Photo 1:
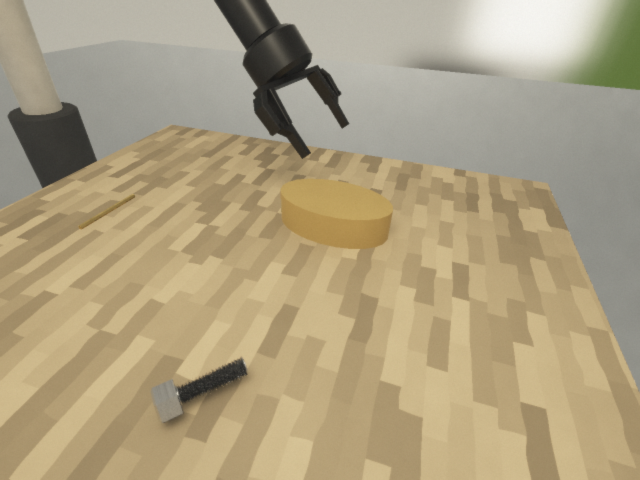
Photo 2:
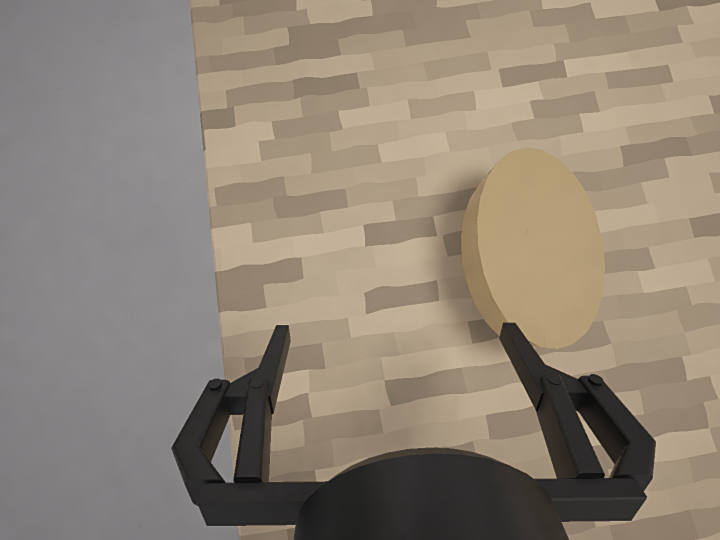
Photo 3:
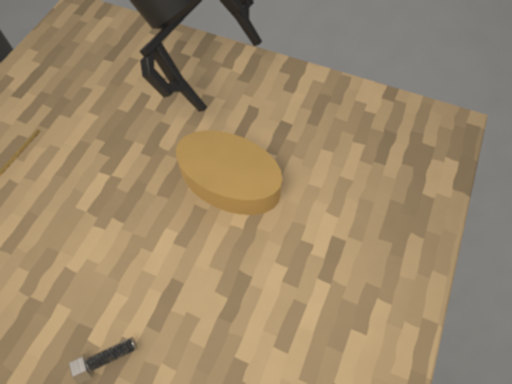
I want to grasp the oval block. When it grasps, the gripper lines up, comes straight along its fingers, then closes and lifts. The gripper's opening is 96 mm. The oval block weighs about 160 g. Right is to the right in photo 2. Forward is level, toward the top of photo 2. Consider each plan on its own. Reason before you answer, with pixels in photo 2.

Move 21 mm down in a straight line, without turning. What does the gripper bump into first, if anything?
Path of the gripper's tip: (395, 332) to (391, 332)
Height above the table: 52 mm to 31 mm
Nothing is in the way.
Answer: Nothing

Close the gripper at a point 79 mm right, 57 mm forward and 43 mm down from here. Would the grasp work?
Open fingertips: (439, 236) and (600, 234)
Their height above the table: 9 mm
Way in: clear.
The fingers overlap it by 34 mm from their tips.
Width at the pads: 65 mm
Once gripped, the pads press on it head-on.
Weight: about 160 g
Center of mass: (527, 249)
The pads can hold that.
Answer: Yes

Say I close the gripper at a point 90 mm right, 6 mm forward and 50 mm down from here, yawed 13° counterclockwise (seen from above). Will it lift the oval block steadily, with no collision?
Open fingertips: (461, 342) and (615, 303)
Their height above the table: 1 mm
Way in: a finger hits the table at (454, 352).
Answer: No
